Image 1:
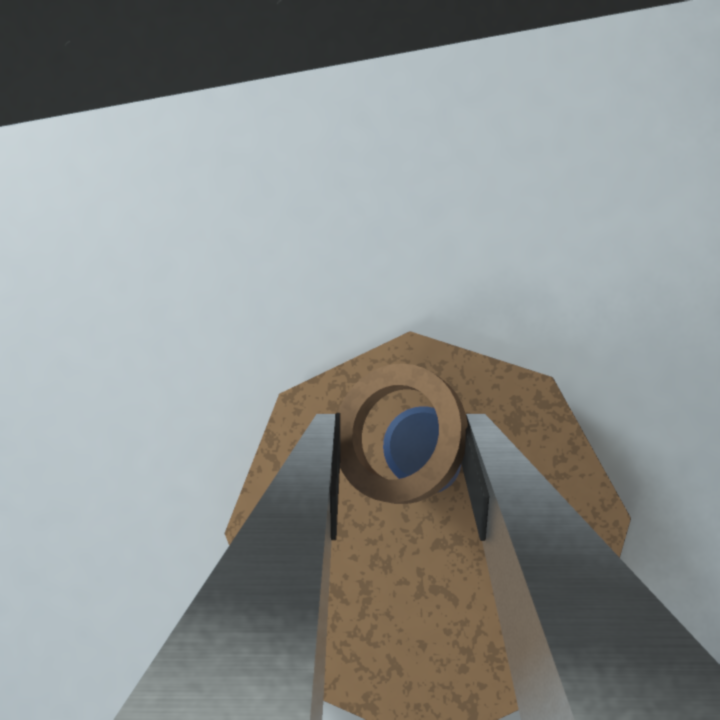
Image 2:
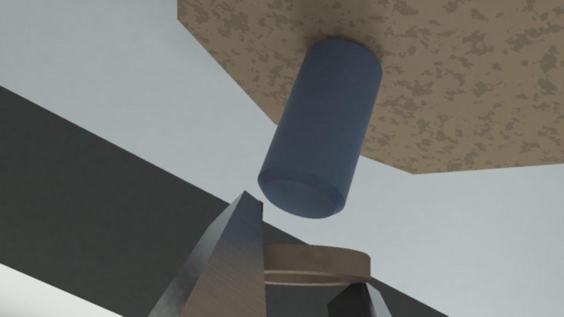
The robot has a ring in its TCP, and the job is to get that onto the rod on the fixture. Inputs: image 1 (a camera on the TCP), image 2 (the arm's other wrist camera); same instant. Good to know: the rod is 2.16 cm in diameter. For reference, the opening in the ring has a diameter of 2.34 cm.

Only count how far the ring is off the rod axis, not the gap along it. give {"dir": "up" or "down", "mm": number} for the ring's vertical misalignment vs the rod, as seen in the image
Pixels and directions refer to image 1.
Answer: {"dir": "up", "mm": 1.3}
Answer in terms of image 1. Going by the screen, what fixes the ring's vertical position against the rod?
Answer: Bring it lower
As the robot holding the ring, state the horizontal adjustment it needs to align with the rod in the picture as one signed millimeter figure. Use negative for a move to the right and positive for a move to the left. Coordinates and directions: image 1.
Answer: -4.5 mm
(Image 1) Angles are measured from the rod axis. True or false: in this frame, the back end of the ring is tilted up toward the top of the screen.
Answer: True
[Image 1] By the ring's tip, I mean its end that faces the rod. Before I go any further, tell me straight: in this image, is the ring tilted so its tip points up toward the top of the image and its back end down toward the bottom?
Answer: No
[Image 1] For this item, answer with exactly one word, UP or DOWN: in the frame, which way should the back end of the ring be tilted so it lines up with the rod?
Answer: DOWN
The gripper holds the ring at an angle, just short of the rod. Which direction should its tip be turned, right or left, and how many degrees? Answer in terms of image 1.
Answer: Left, 20 degrees
